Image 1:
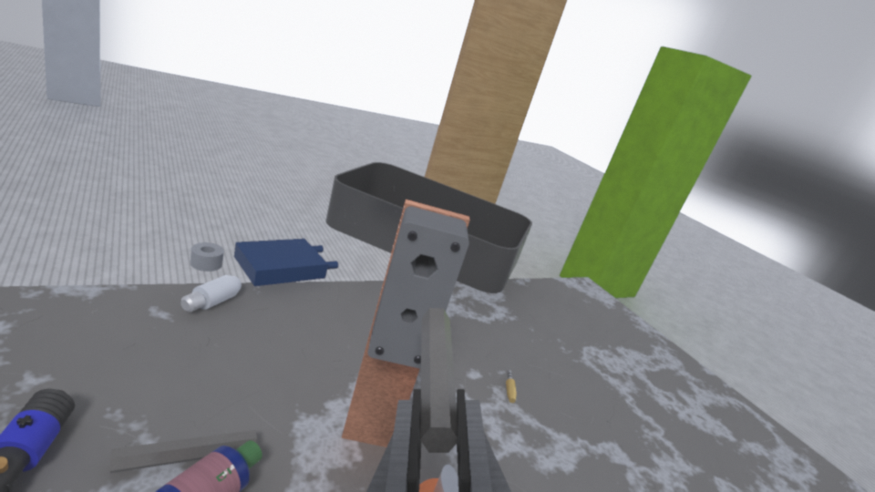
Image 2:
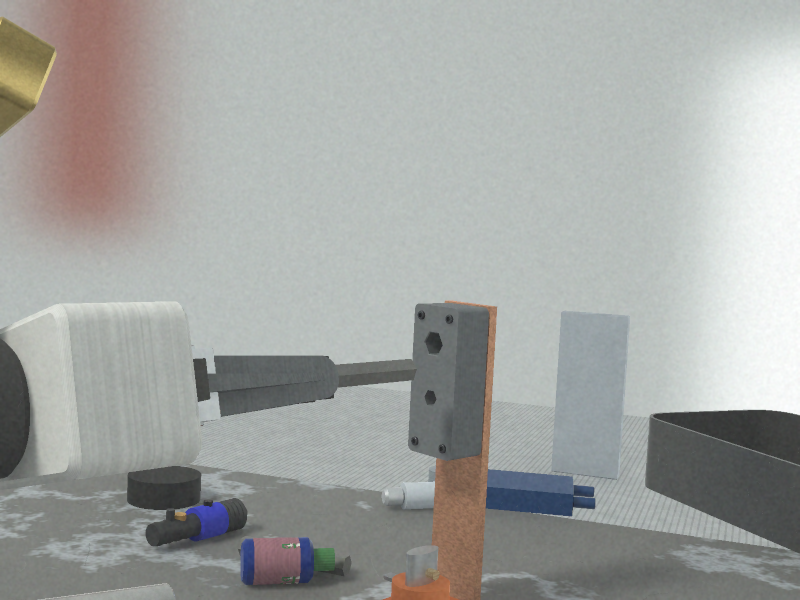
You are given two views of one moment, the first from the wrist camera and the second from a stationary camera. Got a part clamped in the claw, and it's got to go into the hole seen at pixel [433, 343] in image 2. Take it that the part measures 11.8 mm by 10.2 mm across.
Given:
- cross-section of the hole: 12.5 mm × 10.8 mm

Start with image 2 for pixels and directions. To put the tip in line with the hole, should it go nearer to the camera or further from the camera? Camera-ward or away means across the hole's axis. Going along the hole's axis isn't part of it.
further
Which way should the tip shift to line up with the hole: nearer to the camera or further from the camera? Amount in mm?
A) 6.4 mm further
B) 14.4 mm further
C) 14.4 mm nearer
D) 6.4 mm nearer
A
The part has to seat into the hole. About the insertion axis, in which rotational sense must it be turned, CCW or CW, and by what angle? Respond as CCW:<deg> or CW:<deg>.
CW:13
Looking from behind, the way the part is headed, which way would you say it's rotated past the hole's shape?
Counterclockwise.
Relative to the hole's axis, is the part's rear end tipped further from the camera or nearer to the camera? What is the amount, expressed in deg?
nearer, 1 degree
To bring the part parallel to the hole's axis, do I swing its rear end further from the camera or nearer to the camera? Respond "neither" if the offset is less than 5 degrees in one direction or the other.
neither
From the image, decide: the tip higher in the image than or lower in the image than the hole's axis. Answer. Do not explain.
lower
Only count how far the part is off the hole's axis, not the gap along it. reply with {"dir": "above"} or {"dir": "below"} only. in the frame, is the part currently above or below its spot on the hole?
{"dir": "below"}
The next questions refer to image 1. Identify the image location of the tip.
[435, 318]
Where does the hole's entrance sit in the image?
[424, 266]
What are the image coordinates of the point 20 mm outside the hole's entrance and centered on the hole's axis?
[423, 288]
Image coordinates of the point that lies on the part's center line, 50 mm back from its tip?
[438, 401]
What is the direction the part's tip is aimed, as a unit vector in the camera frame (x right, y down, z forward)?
[-0.02, -0.43, 0.90]
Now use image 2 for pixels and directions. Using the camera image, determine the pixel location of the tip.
[408, 370]
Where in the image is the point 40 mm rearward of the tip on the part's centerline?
[344, 375]
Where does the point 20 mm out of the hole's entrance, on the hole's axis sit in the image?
[403, 345]
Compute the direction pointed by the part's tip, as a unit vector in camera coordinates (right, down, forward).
[0.73, -0.02, 0.69]
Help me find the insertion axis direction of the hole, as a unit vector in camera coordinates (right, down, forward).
[0.74, -0.02, 0.67]
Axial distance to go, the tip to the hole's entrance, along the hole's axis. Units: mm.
24.1 mm
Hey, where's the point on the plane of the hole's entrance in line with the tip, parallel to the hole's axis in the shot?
[444, 366]
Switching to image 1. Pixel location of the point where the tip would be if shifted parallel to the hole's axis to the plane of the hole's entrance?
[435, 290]
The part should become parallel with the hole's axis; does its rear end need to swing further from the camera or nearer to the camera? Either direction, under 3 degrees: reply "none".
none
